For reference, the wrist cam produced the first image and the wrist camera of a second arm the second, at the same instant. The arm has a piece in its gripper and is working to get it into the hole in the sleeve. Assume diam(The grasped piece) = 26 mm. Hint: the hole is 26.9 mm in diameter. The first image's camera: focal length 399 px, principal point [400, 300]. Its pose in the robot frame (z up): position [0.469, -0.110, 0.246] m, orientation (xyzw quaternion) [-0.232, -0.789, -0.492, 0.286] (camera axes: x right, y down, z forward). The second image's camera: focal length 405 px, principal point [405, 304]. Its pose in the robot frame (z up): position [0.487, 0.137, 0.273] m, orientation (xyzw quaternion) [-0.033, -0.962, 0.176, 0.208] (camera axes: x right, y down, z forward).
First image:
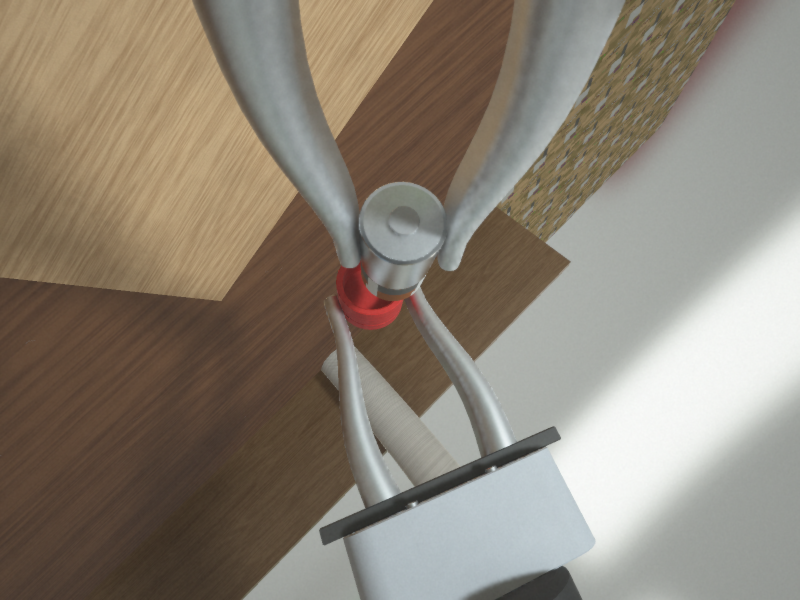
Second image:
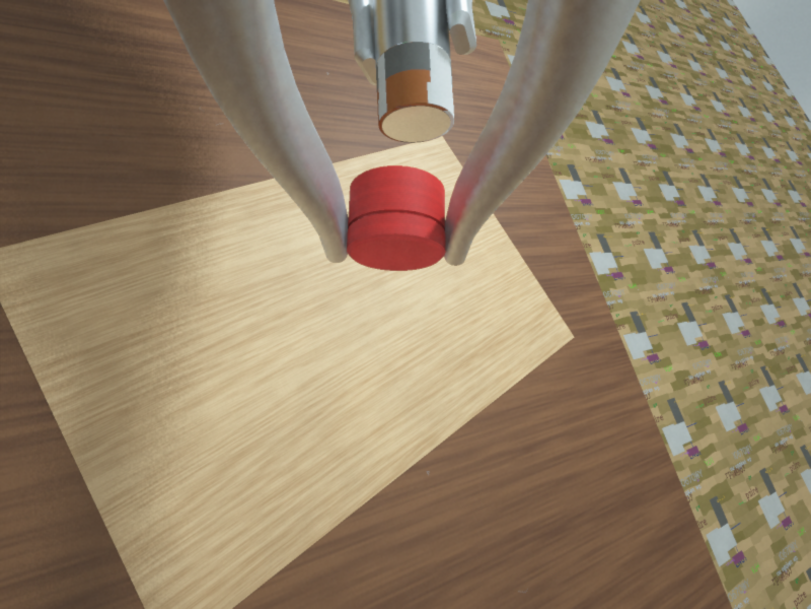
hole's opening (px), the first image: [371, 281]
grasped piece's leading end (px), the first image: [392, 270]
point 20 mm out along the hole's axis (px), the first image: [373, 261]
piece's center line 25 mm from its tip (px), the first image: [397, 250]
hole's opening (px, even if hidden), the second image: [397, 191]
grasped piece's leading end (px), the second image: [416, 125]
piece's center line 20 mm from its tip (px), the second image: [413, 70]
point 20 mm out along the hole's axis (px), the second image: [398, 140]
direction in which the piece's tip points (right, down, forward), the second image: [0.05, 1.00, -0.08]
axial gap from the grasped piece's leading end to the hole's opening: 21.2 mm
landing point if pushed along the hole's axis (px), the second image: [415, 181]
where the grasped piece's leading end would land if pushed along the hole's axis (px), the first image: [389, 290]
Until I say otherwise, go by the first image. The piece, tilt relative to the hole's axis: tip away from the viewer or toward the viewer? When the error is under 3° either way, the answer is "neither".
away
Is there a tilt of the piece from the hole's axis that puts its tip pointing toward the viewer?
no
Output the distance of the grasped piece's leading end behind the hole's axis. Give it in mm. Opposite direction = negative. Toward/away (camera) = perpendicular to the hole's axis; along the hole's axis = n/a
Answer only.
-3.4
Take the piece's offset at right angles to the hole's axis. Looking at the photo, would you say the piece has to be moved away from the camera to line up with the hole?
Yes
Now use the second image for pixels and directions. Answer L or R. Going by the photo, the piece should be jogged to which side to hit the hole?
L
